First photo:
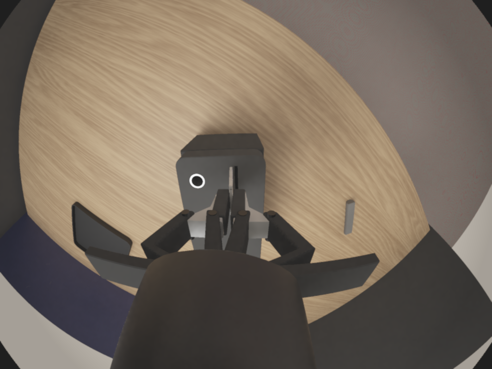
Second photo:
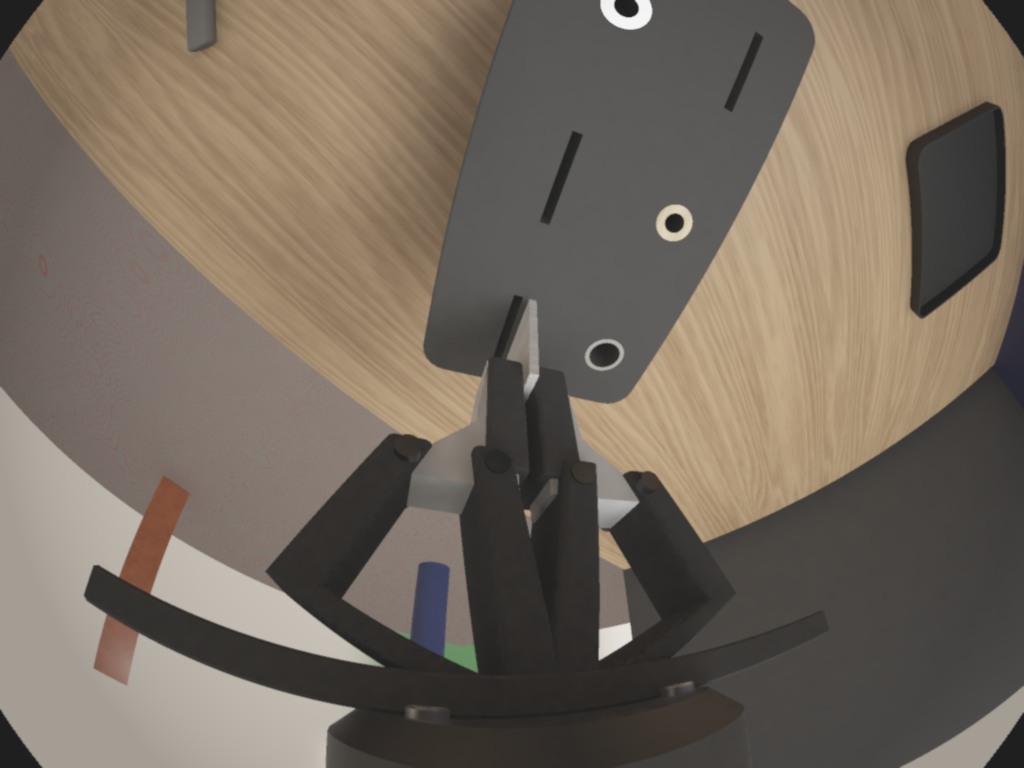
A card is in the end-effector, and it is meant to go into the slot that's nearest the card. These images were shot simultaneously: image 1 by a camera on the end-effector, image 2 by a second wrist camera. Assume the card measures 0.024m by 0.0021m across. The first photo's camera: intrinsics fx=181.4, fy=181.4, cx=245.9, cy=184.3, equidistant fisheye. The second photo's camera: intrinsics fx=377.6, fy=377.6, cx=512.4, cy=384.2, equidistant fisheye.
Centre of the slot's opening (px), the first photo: (236, 180)
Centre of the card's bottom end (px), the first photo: (231, 180)
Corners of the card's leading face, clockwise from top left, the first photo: (229, 167), (232, 166), (233, 193), (230, 193)
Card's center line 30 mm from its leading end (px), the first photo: (231, 200)
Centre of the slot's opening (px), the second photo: (506, 330)
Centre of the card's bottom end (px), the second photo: (519, 333)
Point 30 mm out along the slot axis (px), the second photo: (505, 404)
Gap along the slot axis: 0.2 mm
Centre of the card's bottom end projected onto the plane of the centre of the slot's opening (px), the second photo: (519, 332)
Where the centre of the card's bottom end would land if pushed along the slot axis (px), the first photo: (231, 180)
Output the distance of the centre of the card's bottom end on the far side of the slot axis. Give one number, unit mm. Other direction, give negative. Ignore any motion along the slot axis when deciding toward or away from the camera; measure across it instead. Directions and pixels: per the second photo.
+0.8
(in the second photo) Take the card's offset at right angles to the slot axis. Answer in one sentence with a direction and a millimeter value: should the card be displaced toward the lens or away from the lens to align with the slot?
It should be displaced 0.8 mm toward the lens.
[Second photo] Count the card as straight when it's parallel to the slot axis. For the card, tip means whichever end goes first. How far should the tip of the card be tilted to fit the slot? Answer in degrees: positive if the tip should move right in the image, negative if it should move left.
-2°
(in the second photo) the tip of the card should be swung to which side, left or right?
left
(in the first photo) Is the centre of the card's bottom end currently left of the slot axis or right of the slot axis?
Left
